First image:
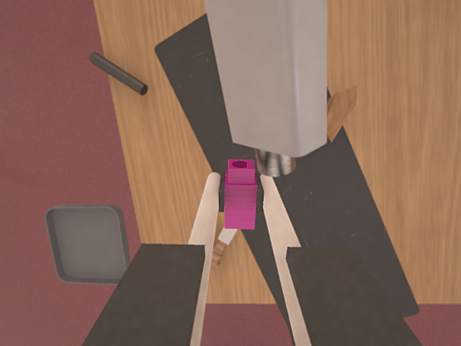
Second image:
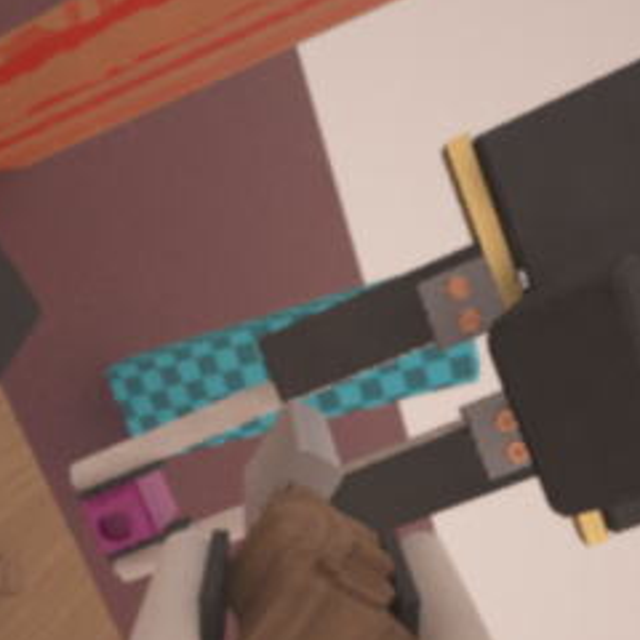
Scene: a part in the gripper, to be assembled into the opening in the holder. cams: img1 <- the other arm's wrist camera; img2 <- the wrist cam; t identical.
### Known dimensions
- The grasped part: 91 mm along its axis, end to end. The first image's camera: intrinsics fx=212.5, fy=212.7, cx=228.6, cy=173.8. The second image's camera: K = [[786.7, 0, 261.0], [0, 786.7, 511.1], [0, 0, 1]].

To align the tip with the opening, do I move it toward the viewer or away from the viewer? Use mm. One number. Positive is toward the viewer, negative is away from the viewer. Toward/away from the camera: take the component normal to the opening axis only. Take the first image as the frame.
-51

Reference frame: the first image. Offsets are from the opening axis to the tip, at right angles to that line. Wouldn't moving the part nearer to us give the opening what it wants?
No

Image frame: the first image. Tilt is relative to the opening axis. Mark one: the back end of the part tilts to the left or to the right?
left

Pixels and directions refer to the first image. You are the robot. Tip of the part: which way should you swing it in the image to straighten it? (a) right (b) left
b

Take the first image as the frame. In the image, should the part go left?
Yes

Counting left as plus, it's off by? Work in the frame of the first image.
-11 mm

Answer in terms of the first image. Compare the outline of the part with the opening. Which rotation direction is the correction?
Clockwise

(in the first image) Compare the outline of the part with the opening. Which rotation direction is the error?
Counterclockwise
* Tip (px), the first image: (276, 168)
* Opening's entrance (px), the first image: (241, 163)
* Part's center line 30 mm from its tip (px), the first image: (259, 16)
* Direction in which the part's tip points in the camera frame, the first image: [0.20, 0.88, 0.43]
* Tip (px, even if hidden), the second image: (282, 437)
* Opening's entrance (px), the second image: (114, 524)
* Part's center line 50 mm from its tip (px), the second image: (296, 534)
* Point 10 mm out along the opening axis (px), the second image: (104, 535)
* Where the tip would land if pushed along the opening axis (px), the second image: (286, 426)
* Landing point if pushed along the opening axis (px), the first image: (269, 235)
